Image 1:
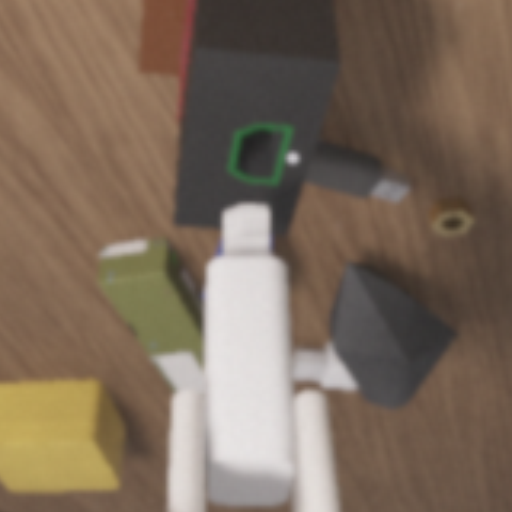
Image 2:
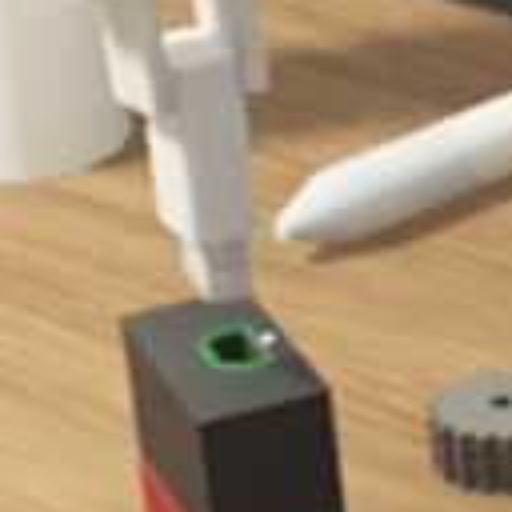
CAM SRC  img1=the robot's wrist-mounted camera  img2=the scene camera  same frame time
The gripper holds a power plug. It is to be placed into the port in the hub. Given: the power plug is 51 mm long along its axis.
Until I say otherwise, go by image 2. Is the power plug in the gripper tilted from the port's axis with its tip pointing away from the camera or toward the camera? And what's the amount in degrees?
toward, 1 deg

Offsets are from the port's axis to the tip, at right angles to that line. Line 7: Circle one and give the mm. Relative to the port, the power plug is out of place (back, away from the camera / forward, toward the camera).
Forward, toward the camera, 5 mm

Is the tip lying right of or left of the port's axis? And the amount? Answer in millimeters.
left, 1 mm

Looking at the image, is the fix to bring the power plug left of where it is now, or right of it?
The fix is to bring it right.

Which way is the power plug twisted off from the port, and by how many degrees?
Counterclockwise, 6°

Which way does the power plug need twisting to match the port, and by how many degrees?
Clockwise, 6°
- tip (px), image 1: (244, 228)
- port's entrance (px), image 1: (258, 154)
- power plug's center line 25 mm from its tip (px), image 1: (246, 339)
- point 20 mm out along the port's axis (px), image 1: (260, 230)
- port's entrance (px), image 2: (233, 348)
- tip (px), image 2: (218, 287)
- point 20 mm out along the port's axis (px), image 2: (221, 259)
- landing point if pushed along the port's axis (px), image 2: (228, 360)
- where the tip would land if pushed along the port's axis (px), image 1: (243, 167)

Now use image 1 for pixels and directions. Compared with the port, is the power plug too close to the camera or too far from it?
Too far

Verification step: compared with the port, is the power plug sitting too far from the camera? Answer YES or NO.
YES
